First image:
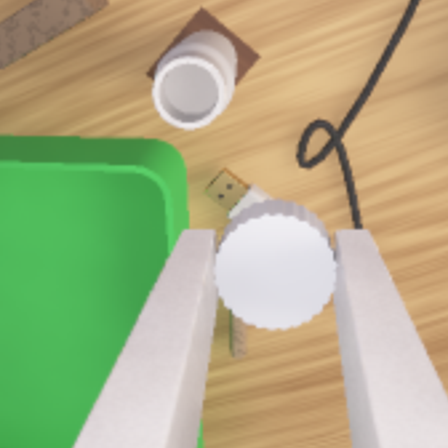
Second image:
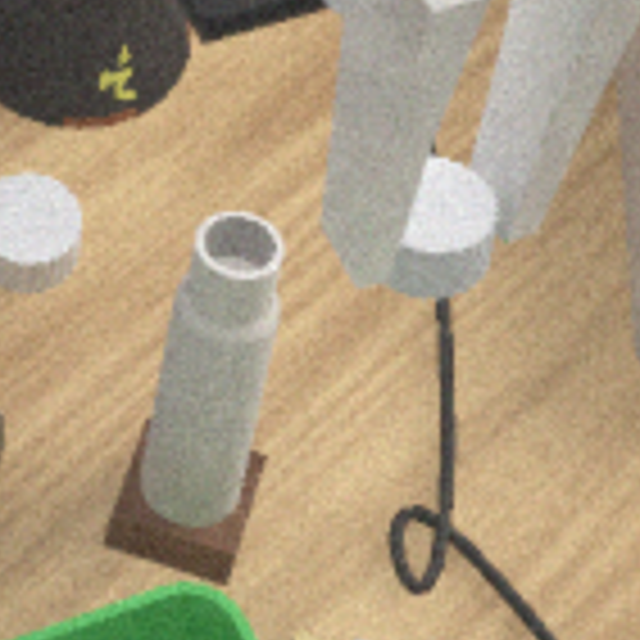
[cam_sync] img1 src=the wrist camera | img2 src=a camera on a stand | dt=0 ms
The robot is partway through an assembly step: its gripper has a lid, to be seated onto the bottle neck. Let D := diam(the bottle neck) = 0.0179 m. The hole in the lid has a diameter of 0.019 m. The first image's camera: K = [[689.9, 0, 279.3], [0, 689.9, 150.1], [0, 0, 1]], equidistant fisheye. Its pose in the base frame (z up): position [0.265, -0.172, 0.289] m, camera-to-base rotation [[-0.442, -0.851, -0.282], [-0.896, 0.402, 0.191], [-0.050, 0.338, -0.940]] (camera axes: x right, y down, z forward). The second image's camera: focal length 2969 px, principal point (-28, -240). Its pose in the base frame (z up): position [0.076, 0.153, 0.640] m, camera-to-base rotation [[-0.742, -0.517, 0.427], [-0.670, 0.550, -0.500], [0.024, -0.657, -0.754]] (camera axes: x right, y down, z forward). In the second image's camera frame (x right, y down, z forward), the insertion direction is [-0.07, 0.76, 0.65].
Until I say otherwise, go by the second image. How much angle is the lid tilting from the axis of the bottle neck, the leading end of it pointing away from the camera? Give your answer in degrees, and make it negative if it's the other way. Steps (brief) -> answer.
Leading end at (424, 250)
10 mm back along its center line: (429, 214)
If it were straight, that would be at (433, 215)
The difference has a component of 0.6 px farther from the camera
At about 3.94 px/mm, that's 0.6 / 3.94 = 0.2 mm
Its back end leans asin(0.2 / 10) = 1° that way, so its leading end points closer to the camera
Final answer: -1

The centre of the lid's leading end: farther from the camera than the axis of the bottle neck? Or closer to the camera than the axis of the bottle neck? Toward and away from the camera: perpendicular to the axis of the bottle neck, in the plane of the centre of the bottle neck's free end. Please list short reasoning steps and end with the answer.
Leading end at (424, 250), bottle neck at (239, 244)
Gap along the axis ≈ 26.2 mm
Pushed straight on, it lands at (401, 336)
Its miss has a component of 49.9 px closer to the camera
Scale that way ≈ 3.86 px/mm
Offset = 49.9 / 3.86 = 12.9 mm
Final answer: Closer
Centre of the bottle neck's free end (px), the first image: (188, 93)
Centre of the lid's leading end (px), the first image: (275, 253)
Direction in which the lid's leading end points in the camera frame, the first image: [0.00, -0.17, 0.99]
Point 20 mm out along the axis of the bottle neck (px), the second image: (253, 177)
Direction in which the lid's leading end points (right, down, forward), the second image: [0.00, 0.78, 0.62]
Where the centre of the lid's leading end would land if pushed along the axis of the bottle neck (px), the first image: (270, 215)

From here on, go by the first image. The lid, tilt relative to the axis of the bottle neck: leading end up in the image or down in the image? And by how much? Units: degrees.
Down, 3°

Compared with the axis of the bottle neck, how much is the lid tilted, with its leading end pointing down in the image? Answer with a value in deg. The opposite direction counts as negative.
+3
